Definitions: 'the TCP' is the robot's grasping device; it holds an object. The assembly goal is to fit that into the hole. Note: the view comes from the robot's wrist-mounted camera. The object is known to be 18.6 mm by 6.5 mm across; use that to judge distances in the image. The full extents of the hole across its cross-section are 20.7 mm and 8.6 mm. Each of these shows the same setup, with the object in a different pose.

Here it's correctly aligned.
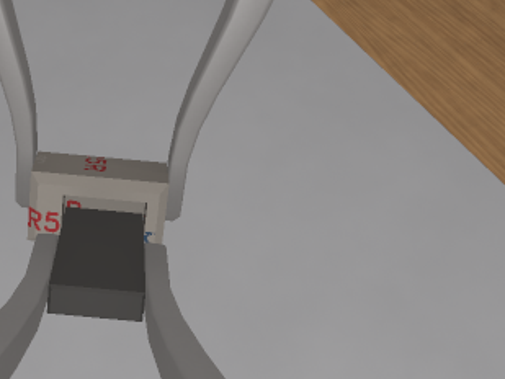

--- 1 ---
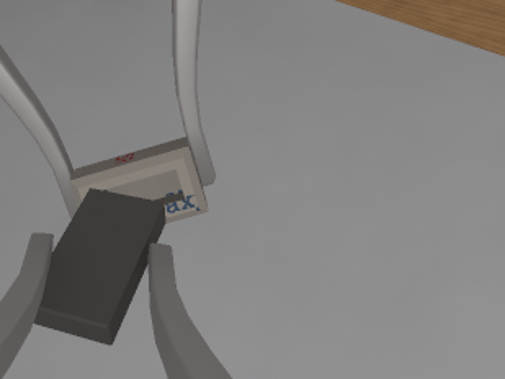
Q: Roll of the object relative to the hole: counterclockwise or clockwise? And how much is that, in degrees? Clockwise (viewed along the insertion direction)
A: Clockwise, 18°
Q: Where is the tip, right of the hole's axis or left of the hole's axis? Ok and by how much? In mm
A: Left, 3 mm
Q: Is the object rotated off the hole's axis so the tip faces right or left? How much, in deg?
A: Right, 14°
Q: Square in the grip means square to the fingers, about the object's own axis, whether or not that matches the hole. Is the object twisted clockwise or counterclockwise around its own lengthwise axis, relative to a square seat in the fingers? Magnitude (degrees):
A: Counterclockwise, 11°
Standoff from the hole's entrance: 22 mm

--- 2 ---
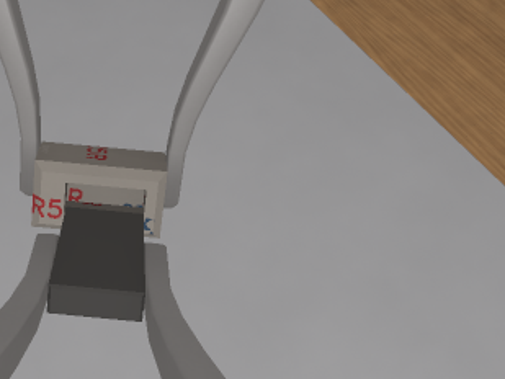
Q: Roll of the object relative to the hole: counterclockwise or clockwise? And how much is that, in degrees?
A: 0°
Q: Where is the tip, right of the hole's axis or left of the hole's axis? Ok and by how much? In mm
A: 0 mm
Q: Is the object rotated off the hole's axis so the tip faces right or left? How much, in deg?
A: 0°
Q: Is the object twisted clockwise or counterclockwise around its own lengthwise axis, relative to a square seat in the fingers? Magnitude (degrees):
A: 0°
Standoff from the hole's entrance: 11 mm
